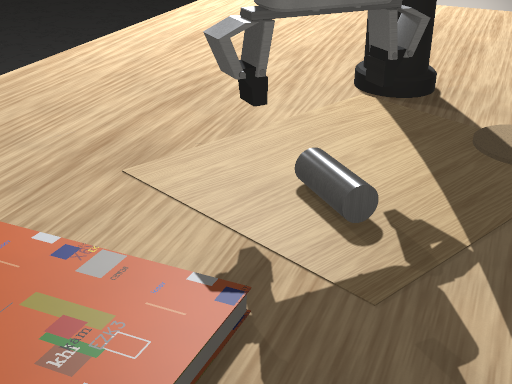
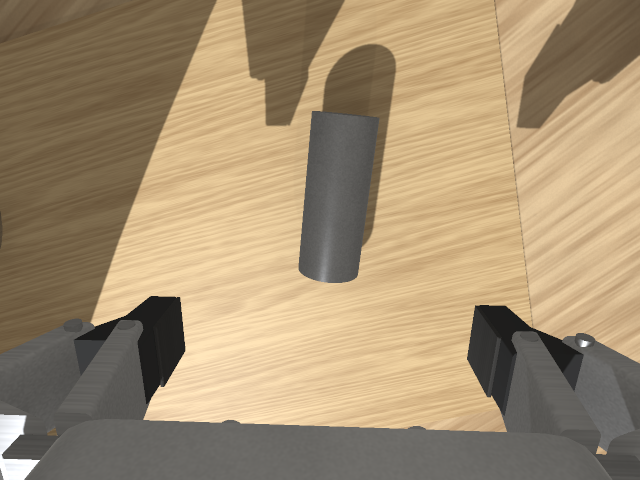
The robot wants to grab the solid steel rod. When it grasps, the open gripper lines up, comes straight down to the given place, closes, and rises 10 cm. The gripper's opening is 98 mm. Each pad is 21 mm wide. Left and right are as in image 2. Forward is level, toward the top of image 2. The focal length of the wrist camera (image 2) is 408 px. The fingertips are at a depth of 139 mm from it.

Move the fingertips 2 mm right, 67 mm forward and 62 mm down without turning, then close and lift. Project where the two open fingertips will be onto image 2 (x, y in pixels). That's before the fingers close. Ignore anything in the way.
(221, 115) and (447, 119)

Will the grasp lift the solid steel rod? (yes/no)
yes

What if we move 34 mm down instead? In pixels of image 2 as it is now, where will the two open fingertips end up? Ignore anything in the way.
(211, 282) and (444, 289)

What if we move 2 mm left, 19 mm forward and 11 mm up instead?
(159, 285) and (484, 294)

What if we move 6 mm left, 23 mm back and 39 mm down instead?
(204, 323) and (422, 329)
